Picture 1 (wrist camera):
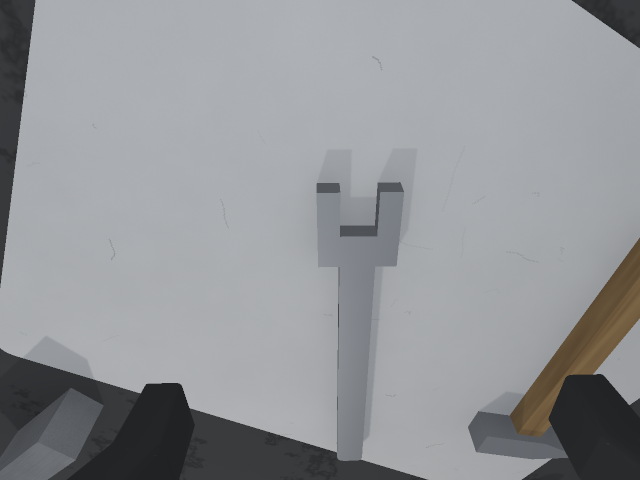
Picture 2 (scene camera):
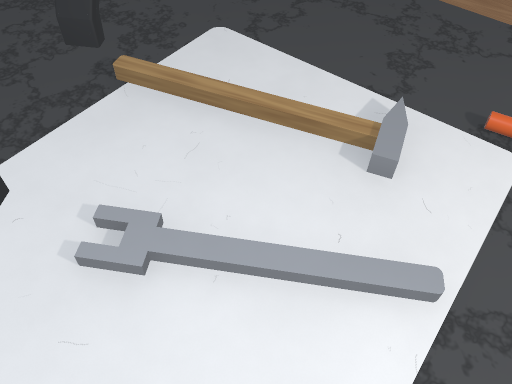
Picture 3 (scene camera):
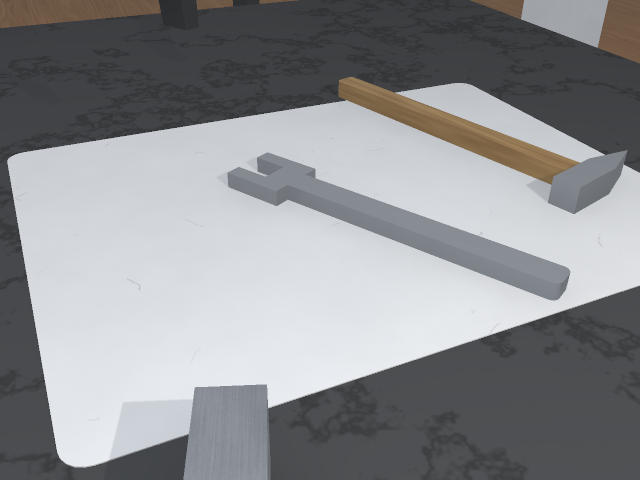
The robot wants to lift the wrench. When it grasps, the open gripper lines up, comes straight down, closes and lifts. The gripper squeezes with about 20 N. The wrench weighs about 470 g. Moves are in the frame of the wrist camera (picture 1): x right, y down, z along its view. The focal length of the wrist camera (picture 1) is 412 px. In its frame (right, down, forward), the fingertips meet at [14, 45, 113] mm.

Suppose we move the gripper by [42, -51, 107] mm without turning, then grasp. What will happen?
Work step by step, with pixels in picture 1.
Open fingertips: [330, 231] and [520, 225]
Their height above the table: 5 mm
Way in: a finger hits the wrench at [328, 252].
Answer: A finger hits the wrench on the way in.
